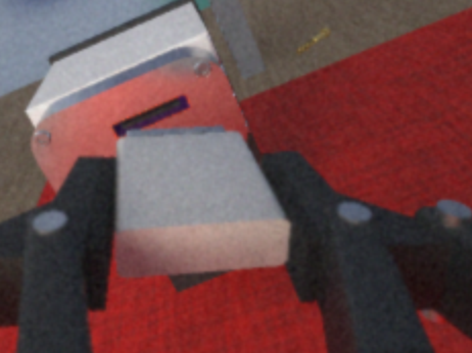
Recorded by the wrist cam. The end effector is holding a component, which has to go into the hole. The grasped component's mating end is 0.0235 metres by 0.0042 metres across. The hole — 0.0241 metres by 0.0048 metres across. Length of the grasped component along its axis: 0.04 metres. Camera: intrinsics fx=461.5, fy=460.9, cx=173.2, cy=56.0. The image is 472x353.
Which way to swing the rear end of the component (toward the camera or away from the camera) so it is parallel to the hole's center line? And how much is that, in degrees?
0°

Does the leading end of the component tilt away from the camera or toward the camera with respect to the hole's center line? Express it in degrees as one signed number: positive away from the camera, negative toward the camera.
0

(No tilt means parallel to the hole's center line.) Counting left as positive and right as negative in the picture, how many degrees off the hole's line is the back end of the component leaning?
-3°

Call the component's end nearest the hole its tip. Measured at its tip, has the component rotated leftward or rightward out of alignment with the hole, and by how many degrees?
Leftward, 3°

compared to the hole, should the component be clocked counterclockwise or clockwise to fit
counterclockwise

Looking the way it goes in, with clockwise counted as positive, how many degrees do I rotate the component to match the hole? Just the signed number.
-24

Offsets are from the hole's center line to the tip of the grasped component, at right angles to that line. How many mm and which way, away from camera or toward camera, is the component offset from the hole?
6.0 mm toward the camera.

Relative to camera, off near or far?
Near

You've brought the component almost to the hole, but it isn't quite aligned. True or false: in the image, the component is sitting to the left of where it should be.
False

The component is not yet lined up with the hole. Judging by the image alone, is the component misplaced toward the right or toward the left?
Toward the right

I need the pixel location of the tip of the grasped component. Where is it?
[175, 135]

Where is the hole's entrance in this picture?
[150, 116]

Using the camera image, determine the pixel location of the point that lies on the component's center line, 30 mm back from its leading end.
[194, 211]

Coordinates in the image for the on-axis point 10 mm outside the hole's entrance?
[151, 131]

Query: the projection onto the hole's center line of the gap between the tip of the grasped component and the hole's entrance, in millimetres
25.4 mm

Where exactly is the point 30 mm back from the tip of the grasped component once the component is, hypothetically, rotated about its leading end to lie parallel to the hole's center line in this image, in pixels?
[187, 211]

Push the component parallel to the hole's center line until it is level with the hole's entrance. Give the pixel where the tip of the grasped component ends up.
[169, 95]
